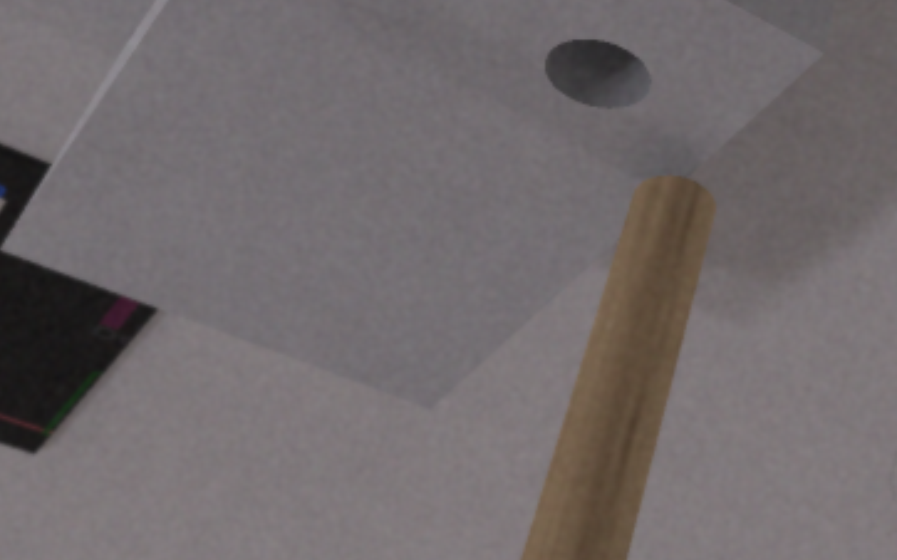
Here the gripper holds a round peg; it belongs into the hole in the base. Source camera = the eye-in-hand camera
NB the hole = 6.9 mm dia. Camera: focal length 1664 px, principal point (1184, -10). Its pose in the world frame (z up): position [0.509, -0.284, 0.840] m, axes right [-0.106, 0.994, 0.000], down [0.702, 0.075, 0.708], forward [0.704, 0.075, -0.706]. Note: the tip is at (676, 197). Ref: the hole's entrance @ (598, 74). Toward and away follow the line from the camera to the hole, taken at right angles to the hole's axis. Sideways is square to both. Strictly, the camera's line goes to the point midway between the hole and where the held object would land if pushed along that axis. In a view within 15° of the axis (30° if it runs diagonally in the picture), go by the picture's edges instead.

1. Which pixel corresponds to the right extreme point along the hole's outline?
(650, 88)

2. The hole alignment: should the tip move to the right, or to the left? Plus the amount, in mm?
left, 7.3 mm

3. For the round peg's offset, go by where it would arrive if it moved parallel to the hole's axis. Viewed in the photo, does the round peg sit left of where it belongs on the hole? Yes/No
No

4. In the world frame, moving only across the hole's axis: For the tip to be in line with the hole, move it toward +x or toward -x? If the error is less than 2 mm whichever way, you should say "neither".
-x

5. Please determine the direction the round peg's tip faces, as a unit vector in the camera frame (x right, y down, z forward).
[-0.02, -0.66, 0.75]

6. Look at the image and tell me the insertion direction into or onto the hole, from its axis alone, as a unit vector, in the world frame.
[0.00, 0.00, -1.00]

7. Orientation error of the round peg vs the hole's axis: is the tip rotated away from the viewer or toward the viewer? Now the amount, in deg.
away, 4.0°

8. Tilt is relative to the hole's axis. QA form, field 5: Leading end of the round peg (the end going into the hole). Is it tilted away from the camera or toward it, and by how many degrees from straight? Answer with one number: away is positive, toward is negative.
4.0°

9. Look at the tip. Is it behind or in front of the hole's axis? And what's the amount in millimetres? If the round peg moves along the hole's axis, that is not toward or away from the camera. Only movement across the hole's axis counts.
behind, 8.2 mm

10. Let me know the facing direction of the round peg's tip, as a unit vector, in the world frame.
[0.07, -0.01, -1.00]

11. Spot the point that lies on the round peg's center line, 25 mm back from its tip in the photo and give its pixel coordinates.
(586, 516)

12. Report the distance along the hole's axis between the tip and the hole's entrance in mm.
2.3 mm

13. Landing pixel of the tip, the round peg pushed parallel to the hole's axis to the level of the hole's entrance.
(683, 172)

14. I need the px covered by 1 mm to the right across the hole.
15.7

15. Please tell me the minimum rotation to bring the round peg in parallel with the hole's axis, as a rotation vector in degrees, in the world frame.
[1, 4, 0]
